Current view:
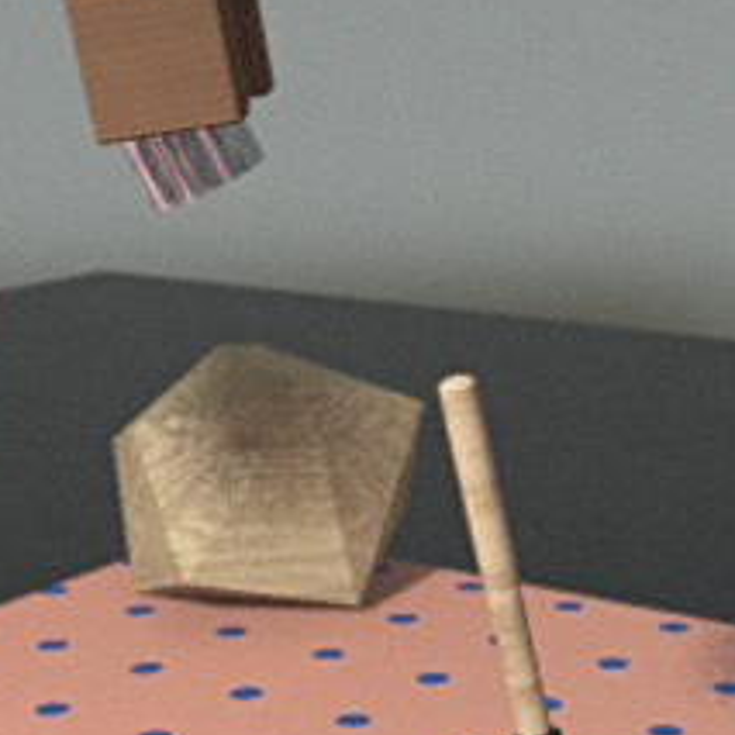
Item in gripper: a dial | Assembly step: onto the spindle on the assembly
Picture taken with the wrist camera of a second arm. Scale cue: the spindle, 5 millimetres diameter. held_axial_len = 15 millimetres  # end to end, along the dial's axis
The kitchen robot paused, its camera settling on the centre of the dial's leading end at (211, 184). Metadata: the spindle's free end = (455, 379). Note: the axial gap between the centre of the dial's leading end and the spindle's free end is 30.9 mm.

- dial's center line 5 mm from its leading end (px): (193, 151)
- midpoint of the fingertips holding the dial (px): (191, 115)
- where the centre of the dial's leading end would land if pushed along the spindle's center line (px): (267, 397)
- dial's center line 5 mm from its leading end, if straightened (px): (201, 148)

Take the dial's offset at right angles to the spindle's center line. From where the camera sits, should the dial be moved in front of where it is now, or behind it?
in front

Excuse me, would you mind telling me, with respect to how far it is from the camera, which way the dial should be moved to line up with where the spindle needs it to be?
Nearer the camera
